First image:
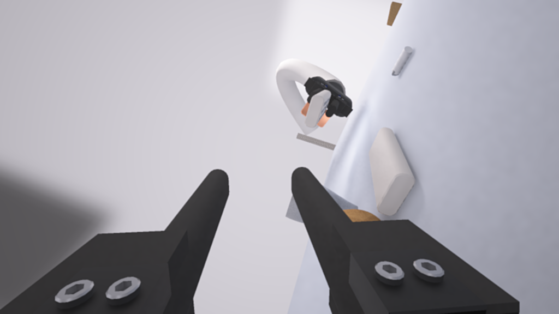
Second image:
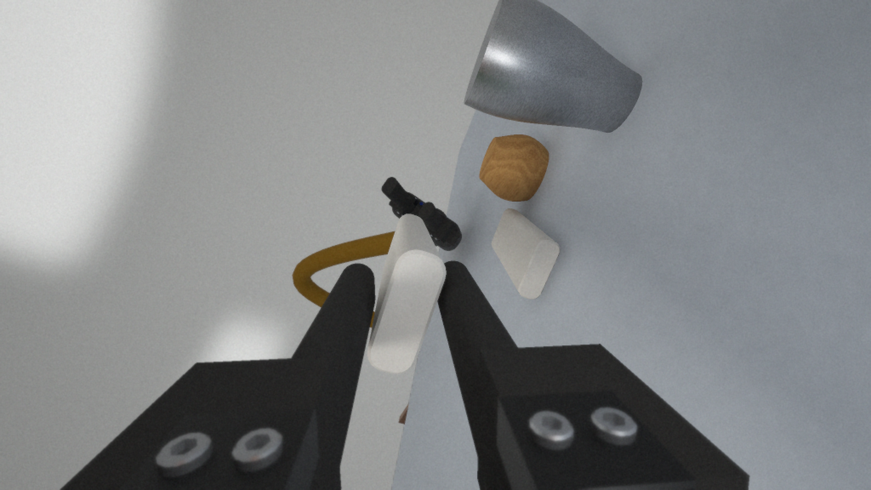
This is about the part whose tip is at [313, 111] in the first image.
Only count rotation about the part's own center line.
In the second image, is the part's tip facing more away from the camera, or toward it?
Away
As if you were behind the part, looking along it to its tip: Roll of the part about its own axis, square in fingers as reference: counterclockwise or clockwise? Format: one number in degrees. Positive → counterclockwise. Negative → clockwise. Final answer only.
-19
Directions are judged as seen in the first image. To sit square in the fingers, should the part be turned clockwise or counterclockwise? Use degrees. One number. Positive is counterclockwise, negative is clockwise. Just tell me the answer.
-19
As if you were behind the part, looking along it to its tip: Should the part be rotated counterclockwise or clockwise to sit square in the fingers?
Counterclockwise
